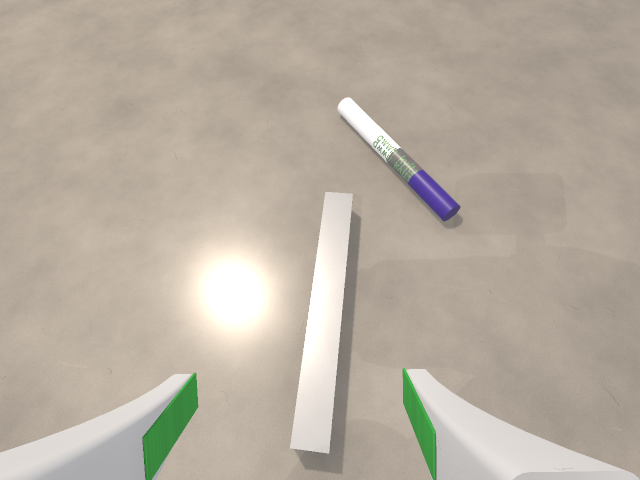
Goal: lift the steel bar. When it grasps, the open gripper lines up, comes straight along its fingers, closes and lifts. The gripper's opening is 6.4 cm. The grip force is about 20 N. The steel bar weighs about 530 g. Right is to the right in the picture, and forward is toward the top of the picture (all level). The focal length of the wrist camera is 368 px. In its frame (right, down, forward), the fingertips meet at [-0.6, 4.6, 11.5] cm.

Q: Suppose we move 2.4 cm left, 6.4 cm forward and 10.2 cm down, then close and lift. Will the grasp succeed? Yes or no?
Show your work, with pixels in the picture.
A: Open fingertips: [227, 306] and [326, 303]
Their height above the table: 1.1 cm
Way in: a finger hits the steel bar at [327, 319].
Answer: No

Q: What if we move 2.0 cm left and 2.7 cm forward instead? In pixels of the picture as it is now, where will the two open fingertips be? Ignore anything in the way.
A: [155, 307] and [337, 302]

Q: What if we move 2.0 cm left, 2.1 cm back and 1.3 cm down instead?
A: [136, 466] and [339, 463]
